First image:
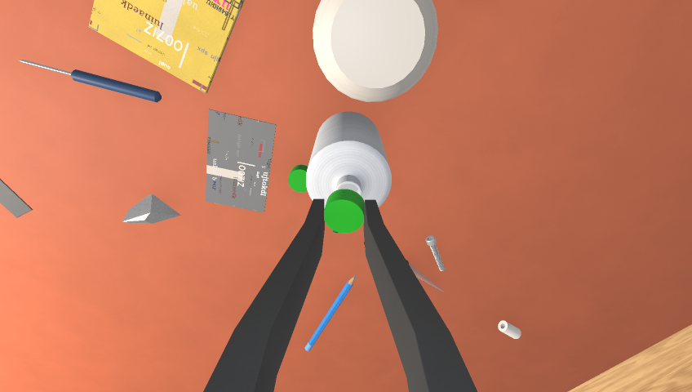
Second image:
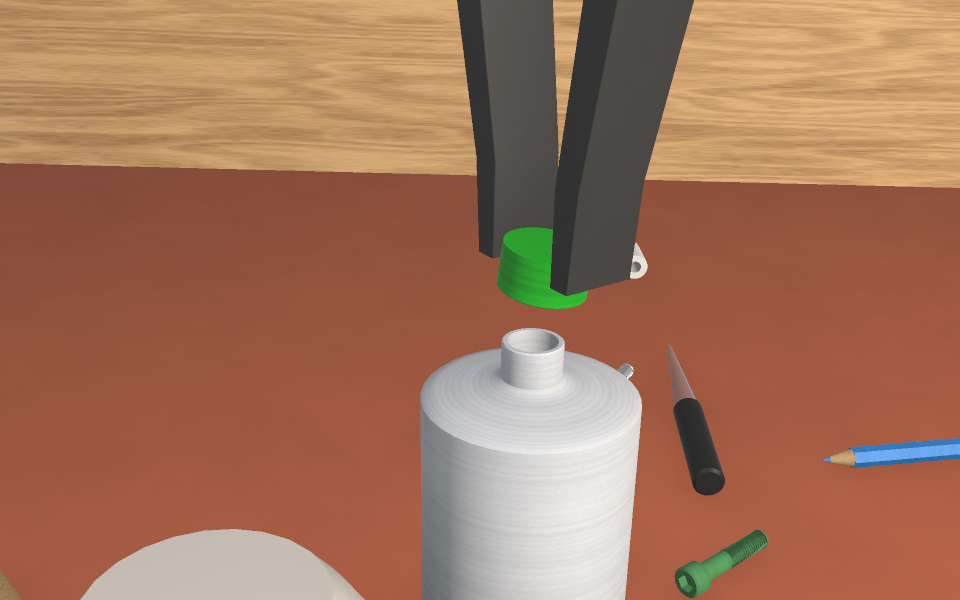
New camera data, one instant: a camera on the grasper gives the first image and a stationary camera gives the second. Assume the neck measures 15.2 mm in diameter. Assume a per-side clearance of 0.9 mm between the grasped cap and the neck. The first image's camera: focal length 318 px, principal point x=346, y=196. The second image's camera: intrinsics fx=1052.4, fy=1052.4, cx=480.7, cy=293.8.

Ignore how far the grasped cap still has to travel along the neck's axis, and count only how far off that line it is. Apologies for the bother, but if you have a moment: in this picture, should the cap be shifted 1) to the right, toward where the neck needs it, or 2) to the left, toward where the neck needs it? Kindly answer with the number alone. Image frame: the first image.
1
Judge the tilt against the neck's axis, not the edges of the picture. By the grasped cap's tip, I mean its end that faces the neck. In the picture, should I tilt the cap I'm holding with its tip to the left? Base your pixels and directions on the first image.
Yes
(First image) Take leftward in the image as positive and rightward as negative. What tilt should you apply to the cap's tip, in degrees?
6°
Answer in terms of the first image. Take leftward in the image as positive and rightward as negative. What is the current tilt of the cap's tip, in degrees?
-6°
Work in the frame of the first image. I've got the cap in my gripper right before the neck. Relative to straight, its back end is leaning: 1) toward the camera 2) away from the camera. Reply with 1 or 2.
2
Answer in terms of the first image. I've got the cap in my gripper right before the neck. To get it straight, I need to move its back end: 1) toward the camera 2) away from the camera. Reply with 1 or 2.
1
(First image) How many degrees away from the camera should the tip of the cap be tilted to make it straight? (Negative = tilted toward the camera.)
4°
